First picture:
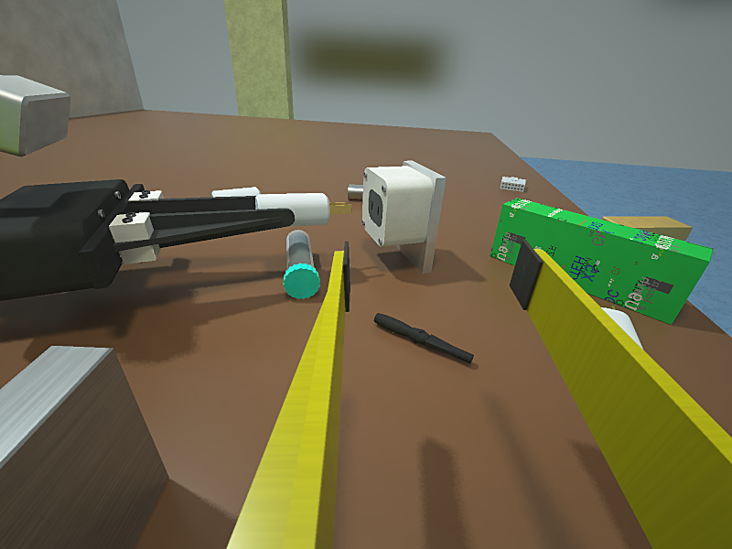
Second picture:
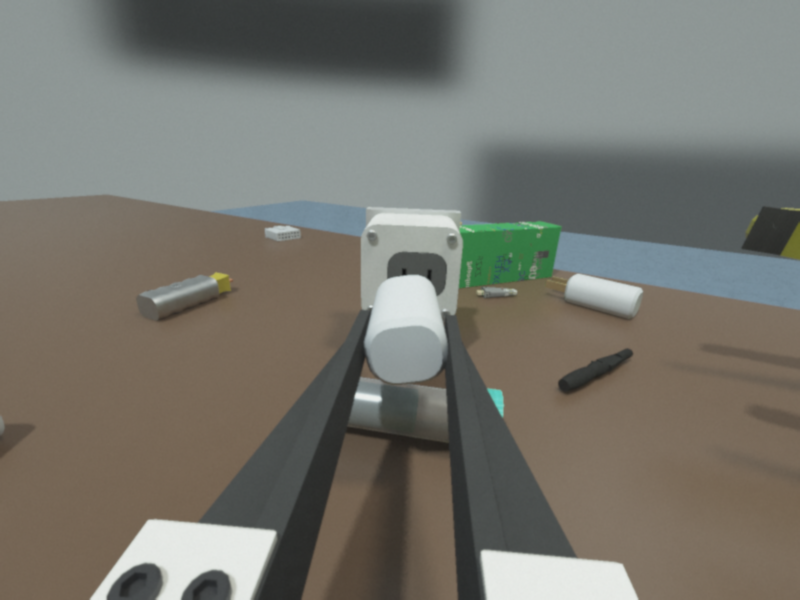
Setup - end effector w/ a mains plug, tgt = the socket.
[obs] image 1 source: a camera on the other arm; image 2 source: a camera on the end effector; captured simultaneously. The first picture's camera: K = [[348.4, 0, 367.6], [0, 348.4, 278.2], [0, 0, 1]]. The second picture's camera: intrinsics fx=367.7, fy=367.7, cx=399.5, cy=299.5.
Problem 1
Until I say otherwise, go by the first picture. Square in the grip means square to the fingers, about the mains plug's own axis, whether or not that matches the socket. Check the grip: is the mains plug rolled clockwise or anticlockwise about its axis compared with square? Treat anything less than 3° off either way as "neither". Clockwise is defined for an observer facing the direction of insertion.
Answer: Anticlockwise
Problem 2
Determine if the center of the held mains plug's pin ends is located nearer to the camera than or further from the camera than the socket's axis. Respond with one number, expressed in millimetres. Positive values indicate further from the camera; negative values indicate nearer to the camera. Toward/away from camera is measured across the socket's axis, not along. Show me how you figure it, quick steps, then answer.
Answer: The first picture: tip at (348, 207), socket at (375, 208)
The second picture: tip at (406, 287), socket at (416, 275)
Let g be the gap along the axis, d the offset away from the first picture's camera, and s the offset downward in the first picture
s ≈ -1.8 mm
In the first picture it looks 19.4 mm out along the axis: 0.94 g + 0.35 d = 19.4
In the second picture it looks -4.6 mm across the axis (right is positive): -0.95 d + 0.31 s = -4.6
Solving: g = 19.1 mm, d = 4.3 mm
Answer: +4.3
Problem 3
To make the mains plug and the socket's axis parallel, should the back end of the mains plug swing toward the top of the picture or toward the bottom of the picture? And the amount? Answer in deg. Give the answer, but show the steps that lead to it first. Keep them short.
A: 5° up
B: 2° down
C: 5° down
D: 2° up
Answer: Tip at (348, 207)
30 mm back along its center line: (309, 209)
If it were straight, that would be at (308, 210)
The difference has a component of 1.4 px toward the top of the picture
At about 1.43 px/mm, that's 1.4 / 1.43 = 1.0 mm
Its back end leans asin(1.0 / 30) = 2° that way, so its tip points toward the bottom of the picture
Answer: B
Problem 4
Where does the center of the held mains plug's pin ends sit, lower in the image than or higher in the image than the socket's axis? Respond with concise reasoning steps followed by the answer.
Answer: Tip at (348, 207), socket at (375, 208)
Gap along the axis ≈ 19.2 mm
Pushed straight in, it lands at (372, 205)
Its miss has a component of 2.4 px toward the top of the picture
Scale that way ≈ 1.35 px/mm
Offset = 2.4 / 1.35 = 1.8 mm
Answer: Higher
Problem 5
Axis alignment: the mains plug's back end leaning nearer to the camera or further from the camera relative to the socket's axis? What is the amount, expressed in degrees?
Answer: 2° nearer
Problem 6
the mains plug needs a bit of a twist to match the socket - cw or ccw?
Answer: cw
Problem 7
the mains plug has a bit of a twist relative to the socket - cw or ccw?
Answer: ccw
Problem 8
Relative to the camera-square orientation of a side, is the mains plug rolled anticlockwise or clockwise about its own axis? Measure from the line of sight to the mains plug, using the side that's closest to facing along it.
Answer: Clockwise
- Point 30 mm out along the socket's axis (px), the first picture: (336, 211)
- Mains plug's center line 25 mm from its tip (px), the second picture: (406, 306)
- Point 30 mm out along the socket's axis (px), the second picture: (416, 297)
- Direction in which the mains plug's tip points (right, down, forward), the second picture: [0.02, -0.33, 0.94]
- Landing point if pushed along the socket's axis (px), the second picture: (407, 274)
